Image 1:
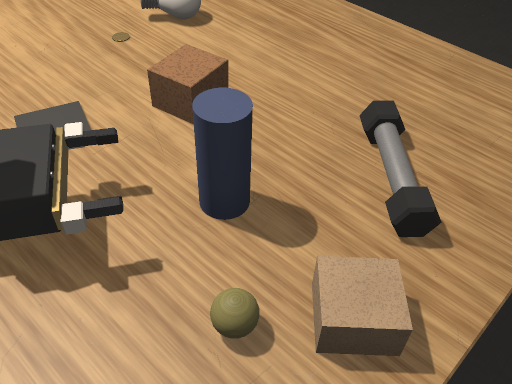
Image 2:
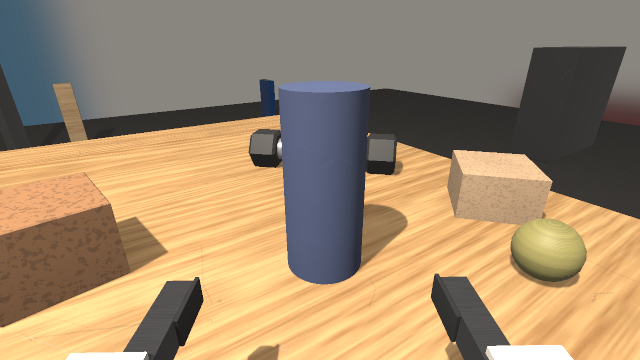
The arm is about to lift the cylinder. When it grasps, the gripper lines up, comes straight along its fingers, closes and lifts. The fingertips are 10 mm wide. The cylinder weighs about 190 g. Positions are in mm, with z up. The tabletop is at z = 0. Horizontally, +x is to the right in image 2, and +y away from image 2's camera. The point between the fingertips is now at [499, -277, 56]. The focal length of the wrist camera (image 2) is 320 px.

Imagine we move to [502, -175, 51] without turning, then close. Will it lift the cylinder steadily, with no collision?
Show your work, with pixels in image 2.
Open fingertips: [261, 182] and [384, 181]
Their height above the table: 51 mm
Way in: clear.
The fingers overlap it by 37 mm from their tips.
Width at the pads: 48 mm
Once gripped, the pads press on it head-on.
Weight: about 190 g
Center of mass: [324, 182]
The pads can hold that.
Answer: Yes

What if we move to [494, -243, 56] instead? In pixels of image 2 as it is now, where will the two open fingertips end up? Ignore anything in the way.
[217, 233] and [396, 231]

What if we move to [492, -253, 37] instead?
[211, 283] and [392, 280]

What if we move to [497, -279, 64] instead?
[189, 273] and [430, 269]

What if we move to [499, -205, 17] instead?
[252, 254] and [384, 252]
